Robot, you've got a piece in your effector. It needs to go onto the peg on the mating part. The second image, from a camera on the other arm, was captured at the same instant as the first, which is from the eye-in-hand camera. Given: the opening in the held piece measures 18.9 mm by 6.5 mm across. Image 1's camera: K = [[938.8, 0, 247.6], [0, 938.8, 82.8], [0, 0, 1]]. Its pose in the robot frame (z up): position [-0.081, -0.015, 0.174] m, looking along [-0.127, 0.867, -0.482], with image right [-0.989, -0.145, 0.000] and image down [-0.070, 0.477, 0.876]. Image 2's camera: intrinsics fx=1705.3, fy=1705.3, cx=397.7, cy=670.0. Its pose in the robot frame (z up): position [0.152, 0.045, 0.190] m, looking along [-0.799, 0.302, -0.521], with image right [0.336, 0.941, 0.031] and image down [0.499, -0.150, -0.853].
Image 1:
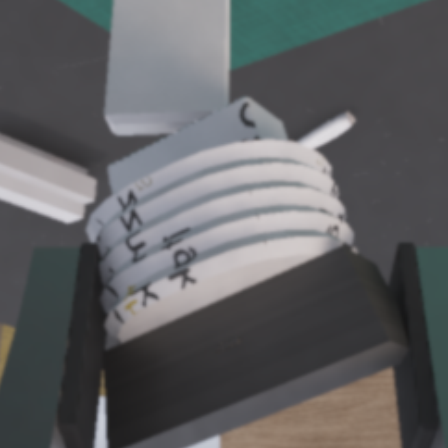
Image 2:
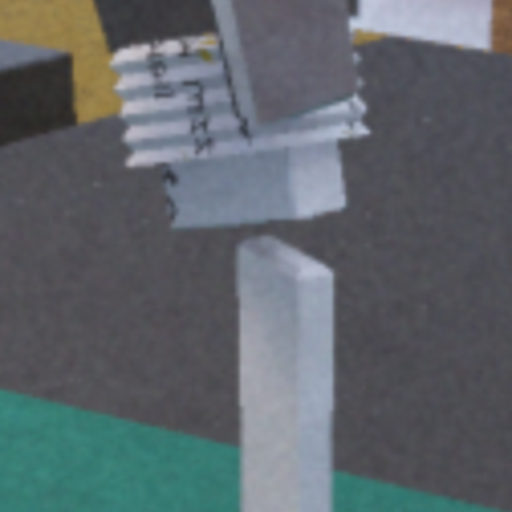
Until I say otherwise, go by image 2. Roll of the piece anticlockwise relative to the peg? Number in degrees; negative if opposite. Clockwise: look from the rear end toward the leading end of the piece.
23
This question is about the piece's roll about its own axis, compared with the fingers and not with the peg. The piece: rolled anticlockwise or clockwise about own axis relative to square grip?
anticlockwise
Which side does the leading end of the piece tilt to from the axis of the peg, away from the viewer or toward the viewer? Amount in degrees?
13° toward
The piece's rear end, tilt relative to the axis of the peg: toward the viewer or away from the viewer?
away
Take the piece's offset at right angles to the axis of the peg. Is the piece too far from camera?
Yes
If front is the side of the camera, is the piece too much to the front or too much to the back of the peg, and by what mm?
Too much to the back, 3.2 mm.
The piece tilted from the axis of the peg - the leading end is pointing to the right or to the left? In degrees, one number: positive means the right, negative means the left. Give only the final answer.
8
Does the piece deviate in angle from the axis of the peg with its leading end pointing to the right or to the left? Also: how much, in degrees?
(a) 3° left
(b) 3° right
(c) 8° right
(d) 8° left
c
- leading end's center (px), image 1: (195, 144)
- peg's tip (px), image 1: (166, 128)
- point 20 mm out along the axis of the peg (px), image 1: (161, 253)
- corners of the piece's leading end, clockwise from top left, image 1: (104, 167), (246, 94), (283, 122), (149, 188)
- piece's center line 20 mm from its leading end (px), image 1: (228, 267)
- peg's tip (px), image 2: (284, 251)
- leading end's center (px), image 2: (258, 219)
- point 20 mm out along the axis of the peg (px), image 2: (284, 114)
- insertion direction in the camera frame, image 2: [-0.03, 0.85, 0.52]
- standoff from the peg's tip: 3.8 mm
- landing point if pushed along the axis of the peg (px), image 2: (258, 244)
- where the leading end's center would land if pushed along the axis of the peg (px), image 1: (195, 121)
